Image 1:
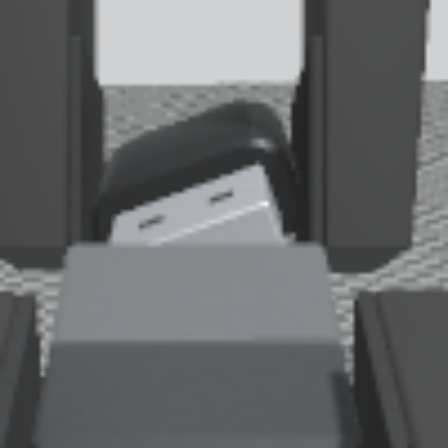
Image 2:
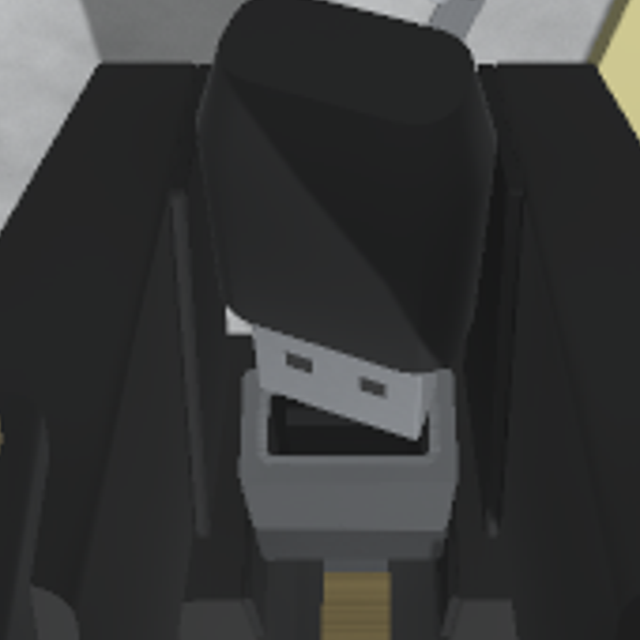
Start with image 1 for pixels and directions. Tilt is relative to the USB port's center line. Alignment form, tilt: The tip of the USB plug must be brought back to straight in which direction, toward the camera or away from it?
The tip must be brought back 8° away from the camera.
